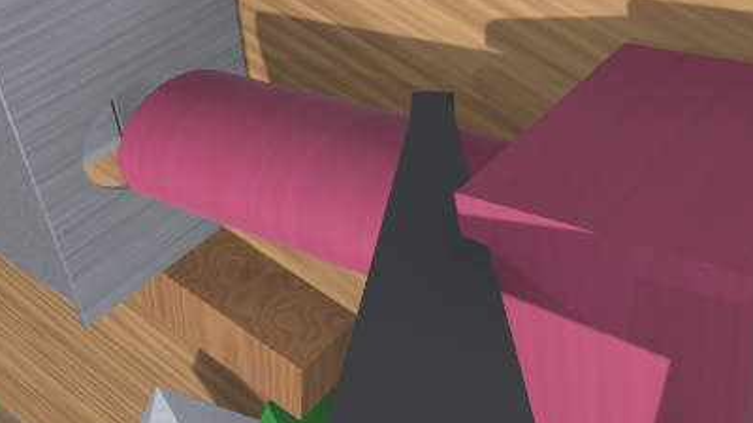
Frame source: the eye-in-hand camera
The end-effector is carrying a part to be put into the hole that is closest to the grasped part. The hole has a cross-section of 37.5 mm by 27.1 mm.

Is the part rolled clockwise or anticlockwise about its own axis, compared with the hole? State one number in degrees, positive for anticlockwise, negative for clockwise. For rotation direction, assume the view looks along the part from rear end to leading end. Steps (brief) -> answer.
Across its leading end, its midline runs from (168, 83) to (198, 176)
Matched to the hole, that would run from (167, 84) to (199, 176)
So it's rolled about 1° clockwise
Answer: -1
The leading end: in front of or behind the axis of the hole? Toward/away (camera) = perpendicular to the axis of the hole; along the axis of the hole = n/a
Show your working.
Leading end at (184, 131), hole at (150, 129)
Gap along the axis ≈ 11.9 mm
Pushed straight in, it lands at (148, 114)
Its miss has a component of 9.2 px toward the viewer
Scale that way ≈ 3.16 px/mm
Offset = 9.2 / 3.16 = 2.9 mm
Answer: in front
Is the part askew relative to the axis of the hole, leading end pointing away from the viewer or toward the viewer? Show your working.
If it were straight, the part would be seen about 48° from end-on
It's seen about 41° from end-on
Its rear end leans 48 - 41 = 7° toward the viewer, so its leading end points away from the viewer
Answer: away
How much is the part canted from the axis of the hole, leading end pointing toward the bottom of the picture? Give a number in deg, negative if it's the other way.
6
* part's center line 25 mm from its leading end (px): (262, 154)
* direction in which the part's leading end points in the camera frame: [-0.83, -0.23, 0.51]
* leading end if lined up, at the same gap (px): (186, 147)
